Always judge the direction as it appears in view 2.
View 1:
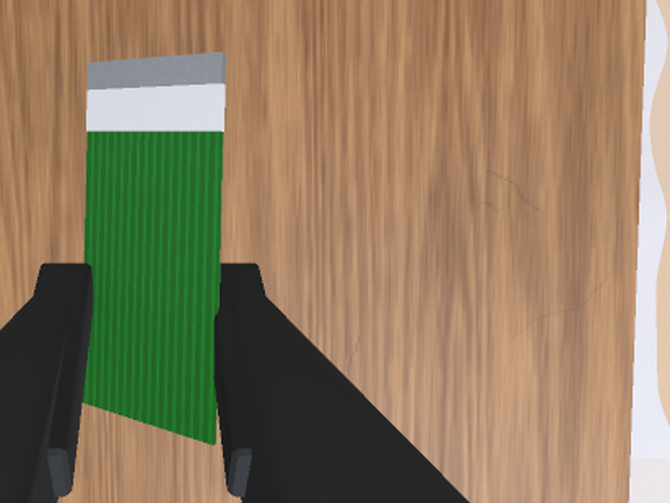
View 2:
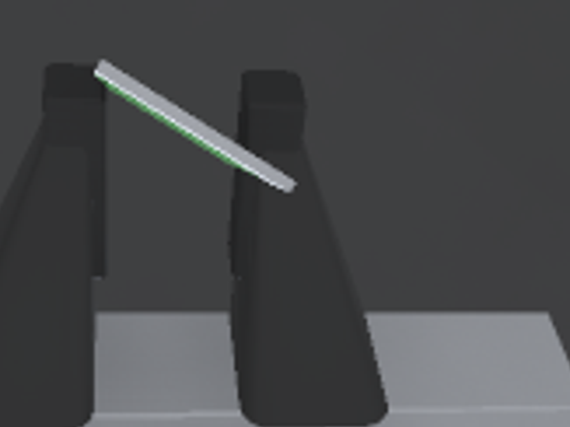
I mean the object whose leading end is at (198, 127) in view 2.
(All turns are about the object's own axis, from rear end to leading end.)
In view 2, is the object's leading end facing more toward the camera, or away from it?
Toward

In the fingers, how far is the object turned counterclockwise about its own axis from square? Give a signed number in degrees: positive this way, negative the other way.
-31
